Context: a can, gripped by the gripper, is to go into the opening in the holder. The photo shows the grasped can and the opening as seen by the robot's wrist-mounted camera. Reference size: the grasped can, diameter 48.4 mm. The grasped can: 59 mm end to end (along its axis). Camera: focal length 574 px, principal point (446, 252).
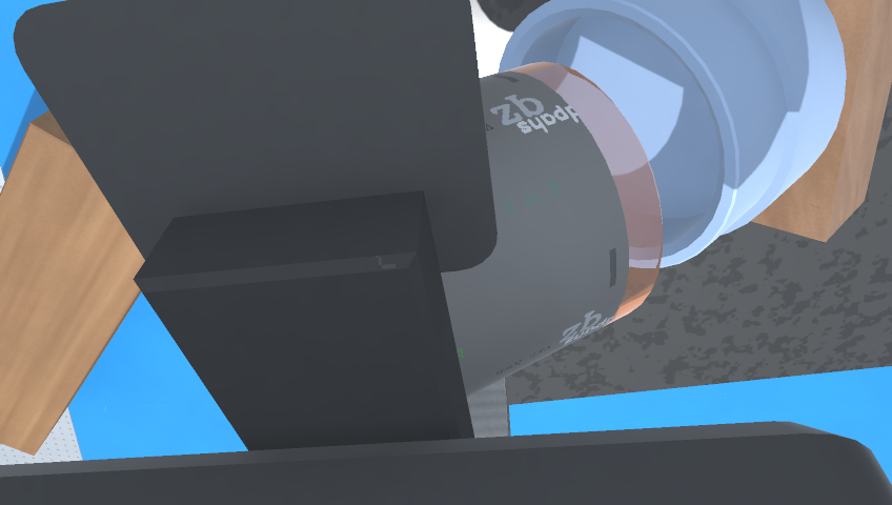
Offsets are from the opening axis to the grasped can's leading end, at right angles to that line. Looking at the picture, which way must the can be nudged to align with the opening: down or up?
Up

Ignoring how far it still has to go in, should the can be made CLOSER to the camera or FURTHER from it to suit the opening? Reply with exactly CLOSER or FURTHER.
FURTHER

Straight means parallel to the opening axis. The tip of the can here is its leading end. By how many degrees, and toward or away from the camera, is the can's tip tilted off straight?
5 degrees, toward the camera.

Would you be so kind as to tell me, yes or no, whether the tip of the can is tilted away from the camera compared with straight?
No

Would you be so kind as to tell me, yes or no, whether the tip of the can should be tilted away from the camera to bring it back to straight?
Yes

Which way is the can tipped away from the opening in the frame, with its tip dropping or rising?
dropping

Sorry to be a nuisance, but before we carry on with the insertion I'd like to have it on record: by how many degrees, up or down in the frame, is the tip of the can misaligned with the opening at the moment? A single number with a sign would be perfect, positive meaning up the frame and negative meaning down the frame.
-11°
